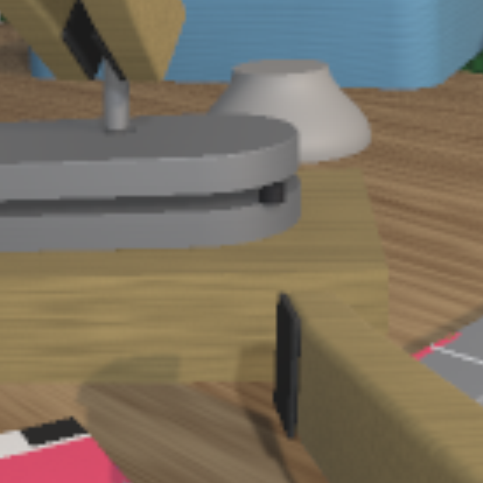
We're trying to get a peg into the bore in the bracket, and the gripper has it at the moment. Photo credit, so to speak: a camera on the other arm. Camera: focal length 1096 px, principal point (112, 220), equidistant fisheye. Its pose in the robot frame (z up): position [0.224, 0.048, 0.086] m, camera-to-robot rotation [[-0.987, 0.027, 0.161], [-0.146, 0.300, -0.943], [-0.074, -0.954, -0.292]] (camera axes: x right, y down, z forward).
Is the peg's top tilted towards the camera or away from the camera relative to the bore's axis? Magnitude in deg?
Hard to tell from this view: probably between 18° towards and 16° away. I'd look again from closer, or from another side.
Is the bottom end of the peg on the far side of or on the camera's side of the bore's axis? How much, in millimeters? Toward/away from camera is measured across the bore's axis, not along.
Can't tell exactly from this view: probably between 5 mm to the camera's side and 10 mm to the far side. A closer look or another angle would help.
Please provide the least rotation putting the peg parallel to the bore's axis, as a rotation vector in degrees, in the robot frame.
[2, 4, 0]
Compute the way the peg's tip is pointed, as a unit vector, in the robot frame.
[0.06, -0.03, -1.00]
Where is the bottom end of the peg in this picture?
(116, 129)
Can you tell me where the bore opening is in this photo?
(120, 130)
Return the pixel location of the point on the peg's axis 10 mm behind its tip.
(116, 81)
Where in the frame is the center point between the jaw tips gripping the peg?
(121, 45)
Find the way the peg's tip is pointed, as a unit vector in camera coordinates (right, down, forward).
[0.01, 0.94, 0.33]
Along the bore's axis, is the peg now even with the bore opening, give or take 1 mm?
Yes
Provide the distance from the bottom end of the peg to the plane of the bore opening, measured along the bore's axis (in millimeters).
0
